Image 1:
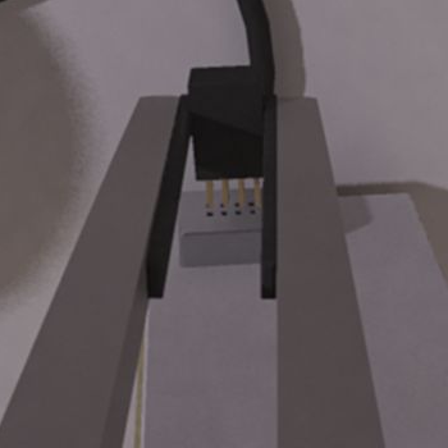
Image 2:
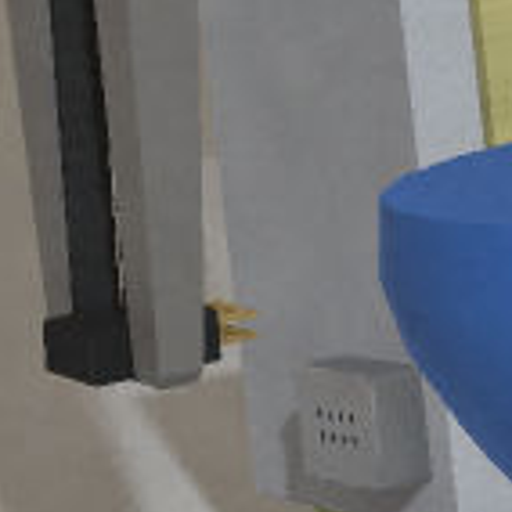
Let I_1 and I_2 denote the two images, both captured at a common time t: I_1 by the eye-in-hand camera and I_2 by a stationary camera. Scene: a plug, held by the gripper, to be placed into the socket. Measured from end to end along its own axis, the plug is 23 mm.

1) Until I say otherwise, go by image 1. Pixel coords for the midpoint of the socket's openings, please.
x=231, y=208

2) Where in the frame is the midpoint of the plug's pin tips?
x=234, y=201

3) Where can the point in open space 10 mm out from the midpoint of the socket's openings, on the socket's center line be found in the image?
x=230, y=160

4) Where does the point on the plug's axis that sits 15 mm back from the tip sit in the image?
x=228, y=119

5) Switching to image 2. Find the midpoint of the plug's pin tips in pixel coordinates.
x=238, y=318

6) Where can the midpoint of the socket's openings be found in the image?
x=336, y=427

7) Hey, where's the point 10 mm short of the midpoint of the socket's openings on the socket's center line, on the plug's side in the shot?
x=262, y=444

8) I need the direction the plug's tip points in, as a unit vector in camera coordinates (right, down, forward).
[0.80, -0.12, 0.58]

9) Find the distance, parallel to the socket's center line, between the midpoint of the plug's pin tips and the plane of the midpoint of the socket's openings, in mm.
11.3 mm

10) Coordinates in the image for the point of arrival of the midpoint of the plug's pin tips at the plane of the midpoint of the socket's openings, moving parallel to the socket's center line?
x=322, y=301

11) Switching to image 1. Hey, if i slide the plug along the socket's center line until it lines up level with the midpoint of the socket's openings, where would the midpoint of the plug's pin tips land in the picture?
x=235, y=260

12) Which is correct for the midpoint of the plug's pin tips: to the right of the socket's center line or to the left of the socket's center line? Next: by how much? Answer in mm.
0.6 mm right

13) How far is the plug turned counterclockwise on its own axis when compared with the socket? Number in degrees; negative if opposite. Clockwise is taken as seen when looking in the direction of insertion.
-5.8

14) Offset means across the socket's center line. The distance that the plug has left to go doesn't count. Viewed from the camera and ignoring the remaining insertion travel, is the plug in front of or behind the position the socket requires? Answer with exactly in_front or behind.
in_front

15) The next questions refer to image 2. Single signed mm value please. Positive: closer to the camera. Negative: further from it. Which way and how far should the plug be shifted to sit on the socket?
-2.8
